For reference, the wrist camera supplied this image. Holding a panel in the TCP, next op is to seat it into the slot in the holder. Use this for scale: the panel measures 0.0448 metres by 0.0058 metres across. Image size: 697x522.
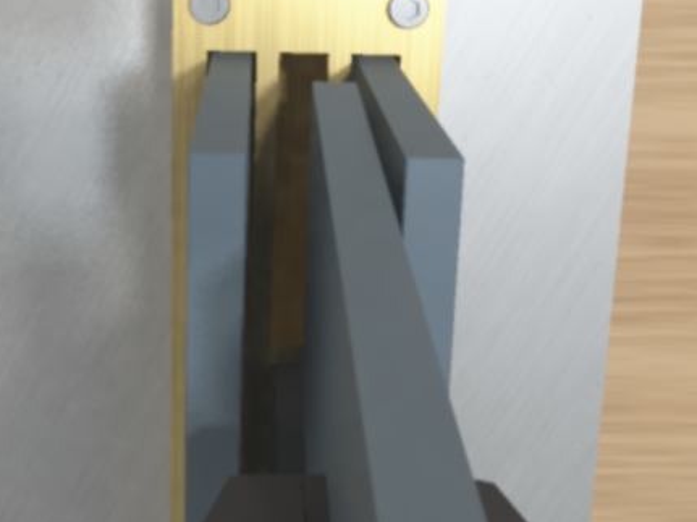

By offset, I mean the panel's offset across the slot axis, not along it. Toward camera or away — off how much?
0.7 mm away from the camera.
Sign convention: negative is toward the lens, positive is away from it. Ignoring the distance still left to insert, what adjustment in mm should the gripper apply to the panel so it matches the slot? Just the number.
-0.7
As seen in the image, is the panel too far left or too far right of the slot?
Too far right
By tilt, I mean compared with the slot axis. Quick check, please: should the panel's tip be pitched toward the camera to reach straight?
No
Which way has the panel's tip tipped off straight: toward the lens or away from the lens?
Toward the lens, by 3°.
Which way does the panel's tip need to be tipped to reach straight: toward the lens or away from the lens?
Away from the lens, by 3°.
